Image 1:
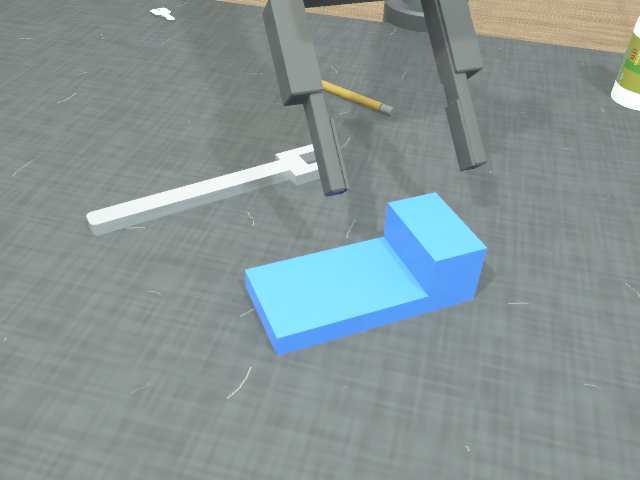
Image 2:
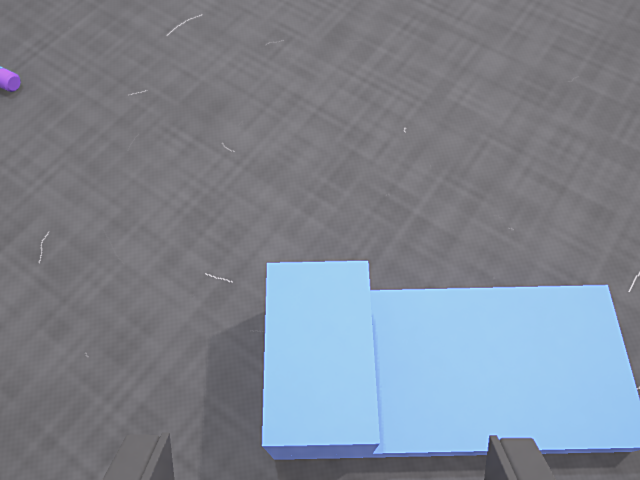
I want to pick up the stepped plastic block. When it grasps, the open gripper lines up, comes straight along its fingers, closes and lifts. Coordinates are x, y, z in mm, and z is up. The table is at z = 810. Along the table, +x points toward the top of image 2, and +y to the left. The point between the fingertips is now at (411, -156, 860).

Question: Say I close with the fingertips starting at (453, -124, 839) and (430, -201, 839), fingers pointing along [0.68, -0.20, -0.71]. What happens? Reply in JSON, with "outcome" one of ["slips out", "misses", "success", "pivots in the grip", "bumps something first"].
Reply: {"outcome": "success"}
